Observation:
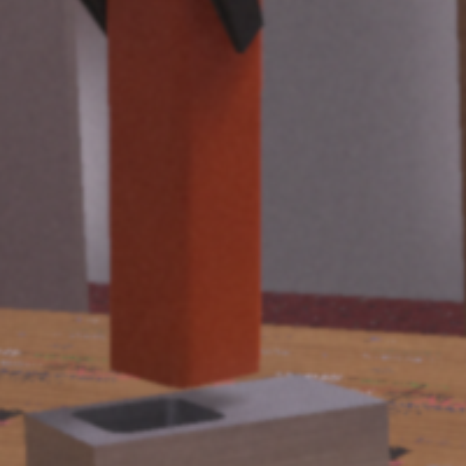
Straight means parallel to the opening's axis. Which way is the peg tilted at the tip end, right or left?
Left
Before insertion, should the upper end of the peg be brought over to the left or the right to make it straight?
left
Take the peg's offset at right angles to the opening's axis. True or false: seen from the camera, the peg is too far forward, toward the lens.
False
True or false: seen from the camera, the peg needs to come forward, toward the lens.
True
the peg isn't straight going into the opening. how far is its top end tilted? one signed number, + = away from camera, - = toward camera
-4°
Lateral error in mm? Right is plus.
12.6 mm
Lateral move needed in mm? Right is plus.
-12.6 mm
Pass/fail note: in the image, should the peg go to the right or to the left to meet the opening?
To the left
